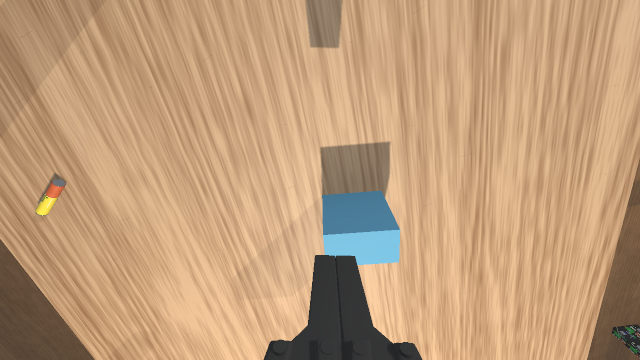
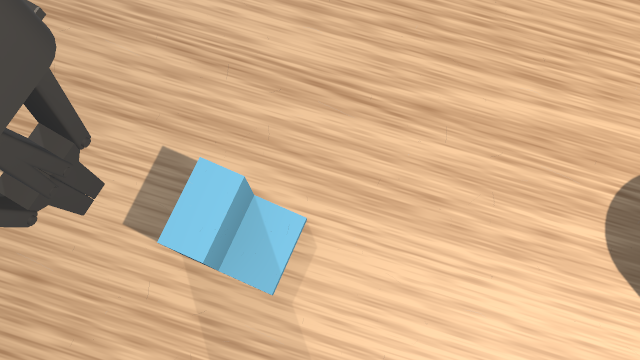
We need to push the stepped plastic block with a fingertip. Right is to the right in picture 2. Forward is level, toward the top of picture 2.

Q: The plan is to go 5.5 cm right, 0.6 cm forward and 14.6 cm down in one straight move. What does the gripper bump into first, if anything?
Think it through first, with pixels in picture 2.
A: Path of the gripper's tip: (79, 190) to (228, 223)
Height above the table: 14.3 cm to -0.3 cm
After 7.7 cm, a finger hits the stepped plastic block at (178, 218).
Answer: The stepped plastic block
